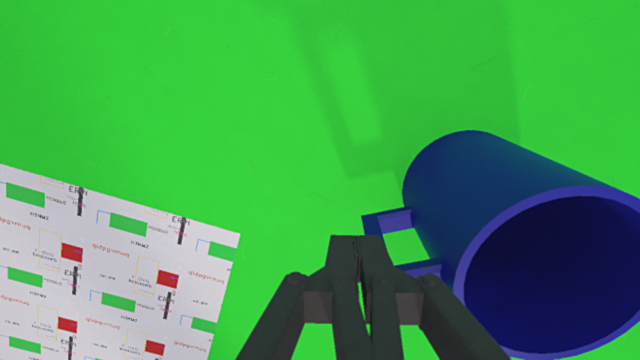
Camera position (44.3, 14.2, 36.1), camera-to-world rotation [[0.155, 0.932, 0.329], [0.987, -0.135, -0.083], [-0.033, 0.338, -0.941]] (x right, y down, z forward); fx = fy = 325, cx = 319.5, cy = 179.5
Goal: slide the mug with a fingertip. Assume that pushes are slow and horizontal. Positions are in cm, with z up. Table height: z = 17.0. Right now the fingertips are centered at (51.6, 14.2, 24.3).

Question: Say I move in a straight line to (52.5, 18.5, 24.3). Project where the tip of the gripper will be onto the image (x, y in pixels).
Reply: (463, 255)

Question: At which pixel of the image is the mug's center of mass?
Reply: (479, 220)

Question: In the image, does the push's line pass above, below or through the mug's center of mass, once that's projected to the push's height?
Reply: Through it

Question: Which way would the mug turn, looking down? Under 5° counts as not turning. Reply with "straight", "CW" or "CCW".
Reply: straight

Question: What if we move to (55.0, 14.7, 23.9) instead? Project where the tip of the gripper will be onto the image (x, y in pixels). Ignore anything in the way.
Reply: (375, 305)

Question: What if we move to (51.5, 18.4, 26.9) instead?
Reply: (488, 274)

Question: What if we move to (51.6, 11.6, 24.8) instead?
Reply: (294, 261)
